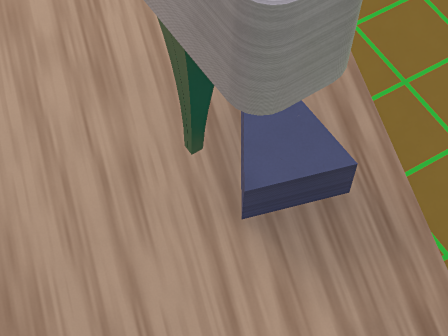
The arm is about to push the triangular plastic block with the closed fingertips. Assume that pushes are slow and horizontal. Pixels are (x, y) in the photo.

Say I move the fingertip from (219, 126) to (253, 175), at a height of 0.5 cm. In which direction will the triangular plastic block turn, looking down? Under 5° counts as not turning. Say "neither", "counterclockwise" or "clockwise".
counterclockwise
